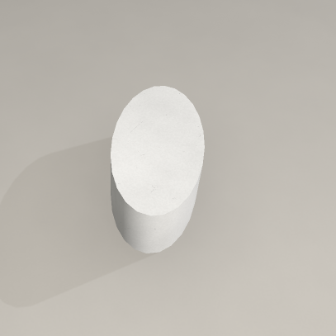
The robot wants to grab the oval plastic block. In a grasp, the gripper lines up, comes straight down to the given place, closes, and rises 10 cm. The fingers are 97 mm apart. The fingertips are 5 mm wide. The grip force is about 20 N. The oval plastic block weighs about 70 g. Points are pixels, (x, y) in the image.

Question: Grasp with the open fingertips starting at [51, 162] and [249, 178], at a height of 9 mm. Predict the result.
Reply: It's held firmly, and lifts cleanly.
